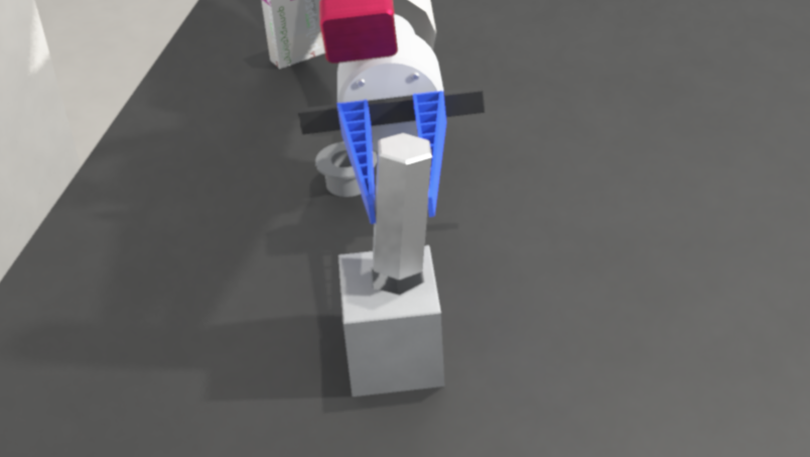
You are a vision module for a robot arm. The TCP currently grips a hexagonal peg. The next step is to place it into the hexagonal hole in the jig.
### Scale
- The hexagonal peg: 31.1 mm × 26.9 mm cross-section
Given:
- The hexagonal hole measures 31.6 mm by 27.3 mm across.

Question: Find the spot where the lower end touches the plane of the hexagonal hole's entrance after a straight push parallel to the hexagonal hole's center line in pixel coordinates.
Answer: (398, 277)
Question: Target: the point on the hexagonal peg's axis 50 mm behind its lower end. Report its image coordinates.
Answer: (402, 188)
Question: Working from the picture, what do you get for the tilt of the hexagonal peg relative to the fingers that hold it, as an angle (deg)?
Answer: 92 degrees
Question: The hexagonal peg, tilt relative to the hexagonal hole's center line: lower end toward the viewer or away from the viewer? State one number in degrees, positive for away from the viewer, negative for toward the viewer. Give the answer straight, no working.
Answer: -4
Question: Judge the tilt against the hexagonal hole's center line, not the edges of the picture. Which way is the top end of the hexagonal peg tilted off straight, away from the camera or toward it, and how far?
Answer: Away from the camera, 4 degrees
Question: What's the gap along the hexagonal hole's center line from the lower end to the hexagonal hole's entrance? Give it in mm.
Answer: 9.2 mm
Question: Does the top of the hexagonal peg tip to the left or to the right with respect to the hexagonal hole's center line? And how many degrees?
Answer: Right, 7 degrees
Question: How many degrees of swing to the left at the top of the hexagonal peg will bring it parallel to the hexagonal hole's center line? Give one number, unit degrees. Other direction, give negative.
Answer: +7
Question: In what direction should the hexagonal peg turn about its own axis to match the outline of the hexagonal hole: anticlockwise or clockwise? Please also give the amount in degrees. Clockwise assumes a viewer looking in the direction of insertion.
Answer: Anticlockwise, 2 degrees
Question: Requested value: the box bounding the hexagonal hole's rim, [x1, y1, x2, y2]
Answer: [371, 258, 422, 293]
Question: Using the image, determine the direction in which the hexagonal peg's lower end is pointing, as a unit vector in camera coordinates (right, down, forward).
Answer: [-0.07, 0.85, 0.52]
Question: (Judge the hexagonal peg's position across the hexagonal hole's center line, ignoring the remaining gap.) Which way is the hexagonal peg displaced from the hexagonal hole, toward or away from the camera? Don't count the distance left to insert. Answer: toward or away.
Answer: toward
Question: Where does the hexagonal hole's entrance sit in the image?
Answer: (397, 275)
